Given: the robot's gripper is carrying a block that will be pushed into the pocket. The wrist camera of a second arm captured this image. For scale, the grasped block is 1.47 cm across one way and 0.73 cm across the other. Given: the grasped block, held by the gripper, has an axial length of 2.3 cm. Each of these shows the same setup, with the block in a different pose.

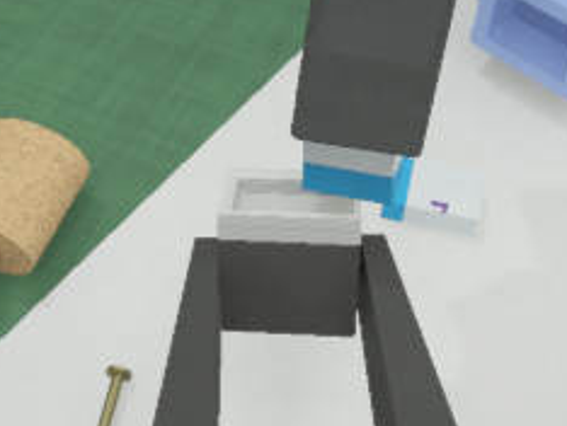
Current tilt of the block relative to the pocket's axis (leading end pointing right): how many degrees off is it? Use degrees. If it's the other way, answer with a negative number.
0
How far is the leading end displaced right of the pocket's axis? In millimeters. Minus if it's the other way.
+10
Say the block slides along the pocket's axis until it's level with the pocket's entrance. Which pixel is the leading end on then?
[351, 193]

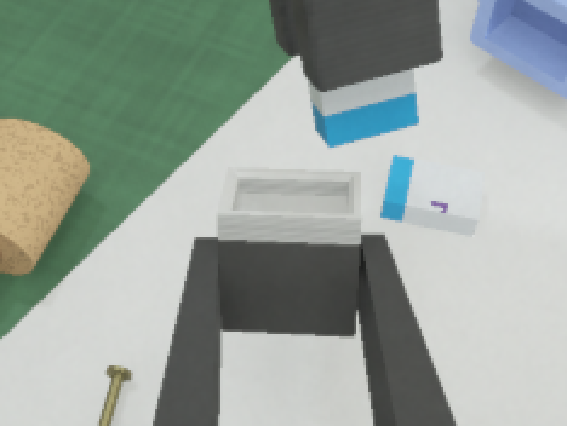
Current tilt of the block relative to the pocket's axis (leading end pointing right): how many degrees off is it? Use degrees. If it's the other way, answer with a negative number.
+10
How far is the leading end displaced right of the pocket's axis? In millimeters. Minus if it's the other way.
+12
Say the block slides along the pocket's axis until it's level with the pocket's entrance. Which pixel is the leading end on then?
[363, 194]

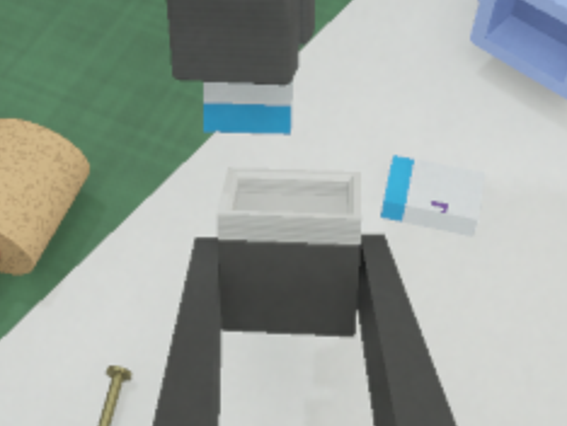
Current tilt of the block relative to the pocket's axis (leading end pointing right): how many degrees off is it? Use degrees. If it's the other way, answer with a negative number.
-2
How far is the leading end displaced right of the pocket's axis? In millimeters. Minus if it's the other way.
-7
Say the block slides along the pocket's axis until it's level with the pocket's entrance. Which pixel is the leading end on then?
[249, 162]

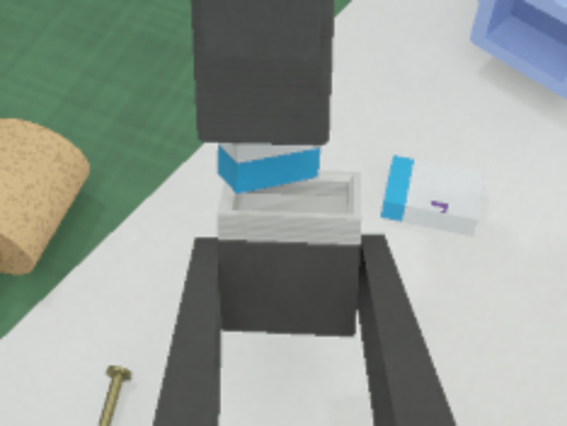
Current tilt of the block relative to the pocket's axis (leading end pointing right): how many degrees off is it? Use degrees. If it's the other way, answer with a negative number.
-3
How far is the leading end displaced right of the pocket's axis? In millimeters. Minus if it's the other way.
-4
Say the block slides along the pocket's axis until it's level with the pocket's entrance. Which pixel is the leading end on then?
[267, 197]

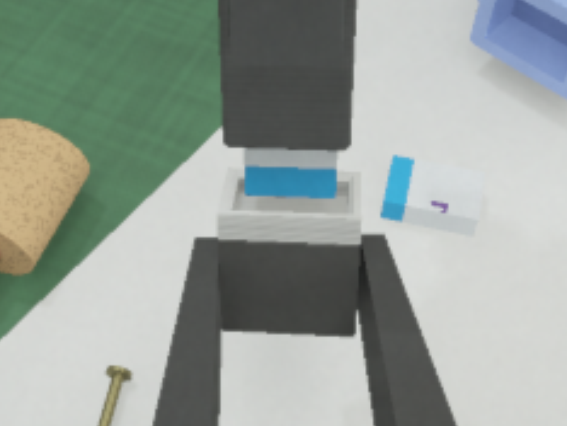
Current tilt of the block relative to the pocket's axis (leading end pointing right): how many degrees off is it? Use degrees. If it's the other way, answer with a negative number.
0
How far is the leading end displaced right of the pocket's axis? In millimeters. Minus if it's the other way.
0
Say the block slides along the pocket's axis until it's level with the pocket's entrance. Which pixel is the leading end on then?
[291, 191]

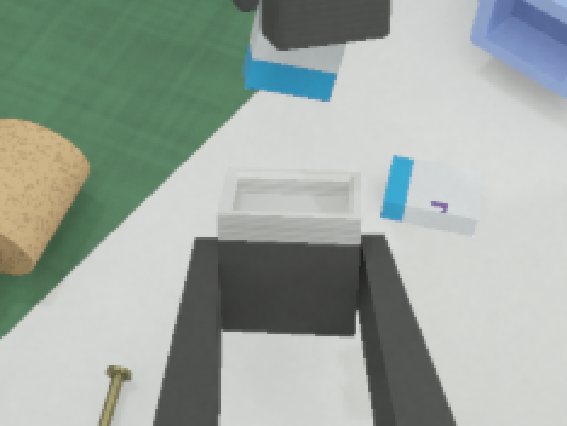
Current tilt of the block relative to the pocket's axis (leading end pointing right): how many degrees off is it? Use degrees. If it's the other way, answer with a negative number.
-13
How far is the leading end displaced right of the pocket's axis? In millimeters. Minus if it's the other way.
-1
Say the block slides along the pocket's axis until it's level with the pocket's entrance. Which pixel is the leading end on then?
[285, 151]

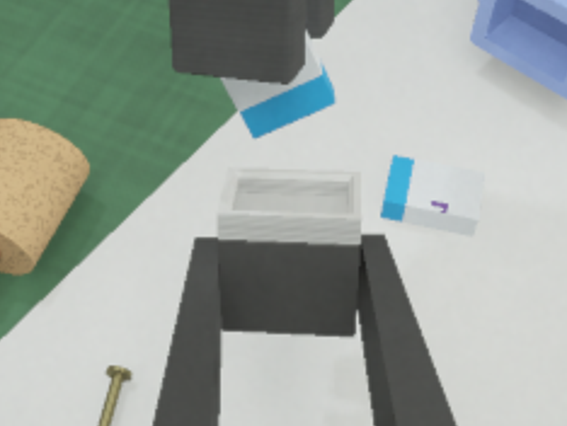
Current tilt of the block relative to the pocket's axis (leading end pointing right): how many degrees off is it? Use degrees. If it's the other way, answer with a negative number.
+26
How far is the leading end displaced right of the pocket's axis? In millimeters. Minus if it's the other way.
0
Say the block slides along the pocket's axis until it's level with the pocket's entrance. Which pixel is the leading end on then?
[293, 173]

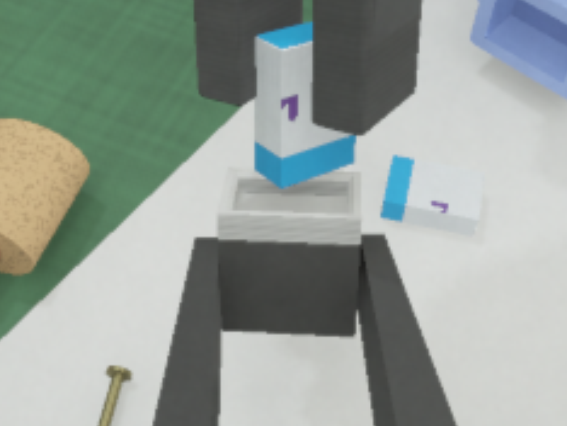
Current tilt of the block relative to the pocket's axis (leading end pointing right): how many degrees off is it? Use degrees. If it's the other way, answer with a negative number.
0
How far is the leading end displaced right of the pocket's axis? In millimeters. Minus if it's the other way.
+2
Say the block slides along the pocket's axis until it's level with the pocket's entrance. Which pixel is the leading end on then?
[304, 192]
